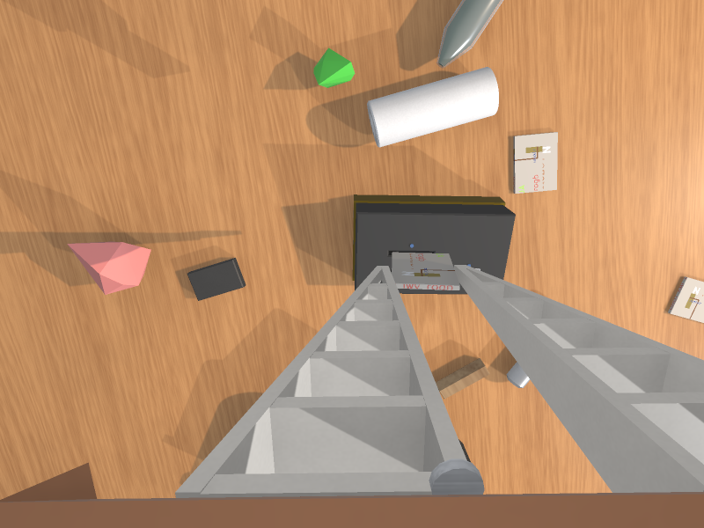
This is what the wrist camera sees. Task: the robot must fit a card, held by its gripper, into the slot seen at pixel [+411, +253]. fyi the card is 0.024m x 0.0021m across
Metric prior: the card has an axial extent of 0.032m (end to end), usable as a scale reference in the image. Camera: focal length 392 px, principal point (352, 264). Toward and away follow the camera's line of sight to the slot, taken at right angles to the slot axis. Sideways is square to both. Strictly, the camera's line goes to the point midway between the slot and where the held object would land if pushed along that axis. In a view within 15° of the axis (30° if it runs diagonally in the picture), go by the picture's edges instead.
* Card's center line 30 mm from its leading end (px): (424, 284)
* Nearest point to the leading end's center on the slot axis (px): (423, 287)
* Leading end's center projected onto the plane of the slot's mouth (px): (408, 226)
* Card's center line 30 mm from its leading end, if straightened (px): (433, 286)
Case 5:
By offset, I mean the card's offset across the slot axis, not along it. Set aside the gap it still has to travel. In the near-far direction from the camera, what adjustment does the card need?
Move it farther from the camera.
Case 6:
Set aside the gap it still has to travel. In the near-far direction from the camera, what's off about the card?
It's too near the camera.
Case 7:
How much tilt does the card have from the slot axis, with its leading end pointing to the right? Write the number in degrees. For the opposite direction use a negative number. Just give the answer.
5.0
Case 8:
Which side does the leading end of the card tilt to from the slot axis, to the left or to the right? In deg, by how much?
Right, 5.0°
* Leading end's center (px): (420, 255)
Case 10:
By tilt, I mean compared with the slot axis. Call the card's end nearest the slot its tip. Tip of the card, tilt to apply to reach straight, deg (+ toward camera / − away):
3.6°
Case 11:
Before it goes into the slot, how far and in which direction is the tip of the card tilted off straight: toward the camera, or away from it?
3.6° away from the camera
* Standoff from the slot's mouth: 3.9 cm
